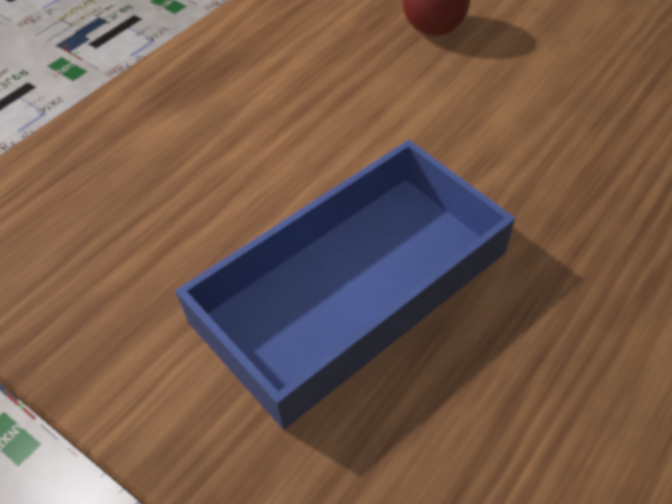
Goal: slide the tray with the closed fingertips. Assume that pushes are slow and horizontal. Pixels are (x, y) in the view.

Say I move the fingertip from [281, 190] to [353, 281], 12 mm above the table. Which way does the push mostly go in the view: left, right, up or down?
down

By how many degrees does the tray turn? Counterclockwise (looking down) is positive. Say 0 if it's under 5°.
0
